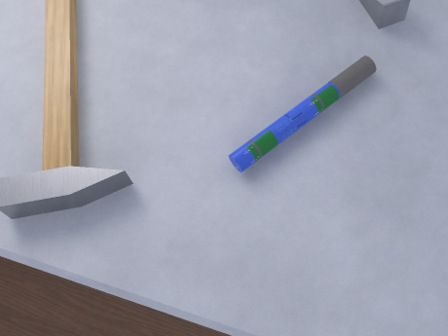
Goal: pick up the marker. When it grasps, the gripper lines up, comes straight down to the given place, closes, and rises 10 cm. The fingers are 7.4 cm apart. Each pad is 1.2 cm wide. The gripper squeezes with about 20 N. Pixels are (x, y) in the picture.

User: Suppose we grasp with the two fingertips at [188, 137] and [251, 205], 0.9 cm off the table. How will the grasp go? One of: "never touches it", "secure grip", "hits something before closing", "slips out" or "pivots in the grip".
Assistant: never touches it
